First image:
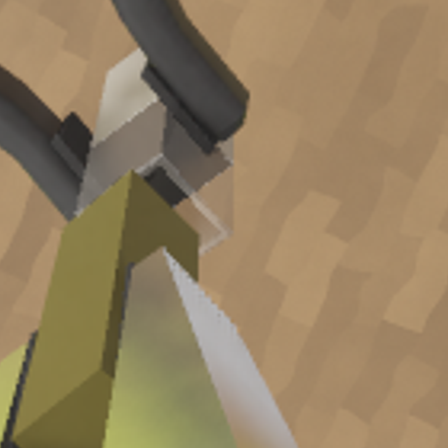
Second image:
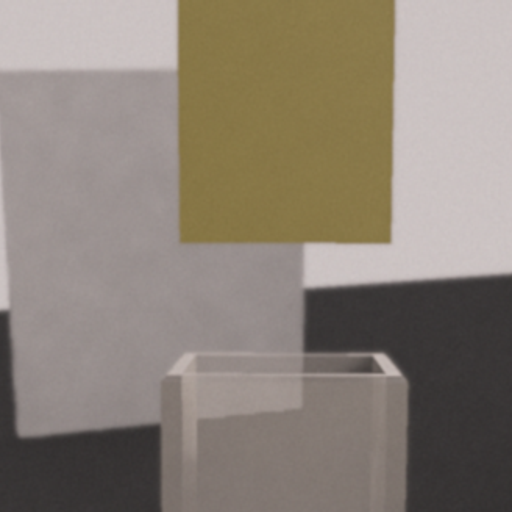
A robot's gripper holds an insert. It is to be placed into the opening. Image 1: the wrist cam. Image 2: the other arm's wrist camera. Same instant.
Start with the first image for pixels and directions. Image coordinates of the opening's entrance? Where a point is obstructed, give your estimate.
[153, 226]
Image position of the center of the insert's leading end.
[131, 230]
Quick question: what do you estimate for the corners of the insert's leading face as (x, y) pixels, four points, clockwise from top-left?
[63, 227], [131, 168], [199, 234], [130, 291]
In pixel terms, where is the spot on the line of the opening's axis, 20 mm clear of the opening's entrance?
[145, 297]
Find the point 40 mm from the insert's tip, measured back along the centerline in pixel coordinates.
[106, 400]
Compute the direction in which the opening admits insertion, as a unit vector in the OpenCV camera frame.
[0.10, -0.31, 0.95]
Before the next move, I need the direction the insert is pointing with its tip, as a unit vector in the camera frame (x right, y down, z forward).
[0.10, -0.30, 0.95]
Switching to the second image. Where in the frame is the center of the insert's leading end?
[278, 242]
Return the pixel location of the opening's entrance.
[284, 363]
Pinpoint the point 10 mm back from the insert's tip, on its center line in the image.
[279, 93]
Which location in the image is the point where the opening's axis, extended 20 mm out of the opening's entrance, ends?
[285, 83]
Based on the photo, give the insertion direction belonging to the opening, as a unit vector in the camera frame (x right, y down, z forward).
[0.00, 0.99, 0.16]
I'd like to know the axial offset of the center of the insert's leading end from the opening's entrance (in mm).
9 mm
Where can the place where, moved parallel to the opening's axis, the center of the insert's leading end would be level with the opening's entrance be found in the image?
[278, 370]
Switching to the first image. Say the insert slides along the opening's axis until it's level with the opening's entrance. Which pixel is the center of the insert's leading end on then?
[135, 201]
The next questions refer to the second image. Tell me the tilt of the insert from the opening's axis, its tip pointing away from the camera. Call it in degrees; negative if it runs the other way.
0
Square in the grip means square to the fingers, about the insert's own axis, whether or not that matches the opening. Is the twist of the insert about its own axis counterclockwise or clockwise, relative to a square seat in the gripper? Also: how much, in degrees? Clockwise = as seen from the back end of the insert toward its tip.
Counterclockwise, 4 degrees
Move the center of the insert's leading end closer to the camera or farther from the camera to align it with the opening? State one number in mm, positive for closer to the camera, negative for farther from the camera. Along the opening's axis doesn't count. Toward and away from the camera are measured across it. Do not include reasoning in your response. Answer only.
-5
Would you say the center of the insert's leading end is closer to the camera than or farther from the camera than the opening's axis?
Closer
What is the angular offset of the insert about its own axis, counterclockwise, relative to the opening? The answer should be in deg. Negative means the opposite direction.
4
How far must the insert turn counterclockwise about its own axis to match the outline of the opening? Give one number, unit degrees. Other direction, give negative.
-4
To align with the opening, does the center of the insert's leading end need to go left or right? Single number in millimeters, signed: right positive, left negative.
0
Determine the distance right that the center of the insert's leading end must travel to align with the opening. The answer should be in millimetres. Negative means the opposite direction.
0
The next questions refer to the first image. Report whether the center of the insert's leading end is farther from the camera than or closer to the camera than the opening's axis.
Closer
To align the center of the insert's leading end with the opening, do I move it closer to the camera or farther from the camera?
Farther
